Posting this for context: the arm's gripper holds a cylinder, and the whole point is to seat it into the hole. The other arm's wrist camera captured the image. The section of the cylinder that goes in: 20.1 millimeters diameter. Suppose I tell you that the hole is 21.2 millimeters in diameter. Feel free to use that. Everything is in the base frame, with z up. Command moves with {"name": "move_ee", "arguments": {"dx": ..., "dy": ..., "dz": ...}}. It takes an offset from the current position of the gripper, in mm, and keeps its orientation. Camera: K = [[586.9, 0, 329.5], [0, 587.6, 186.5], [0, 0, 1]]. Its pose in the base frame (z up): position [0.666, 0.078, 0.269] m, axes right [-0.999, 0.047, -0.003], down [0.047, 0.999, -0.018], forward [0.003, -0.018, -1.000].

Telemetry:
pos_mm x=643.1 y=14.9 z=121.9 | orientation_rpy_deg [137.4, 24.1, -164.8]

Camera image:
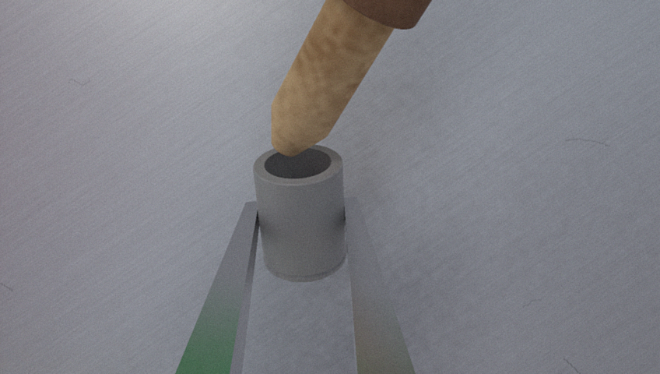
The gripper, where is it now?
x=643.1 y=14.9 z=121.9
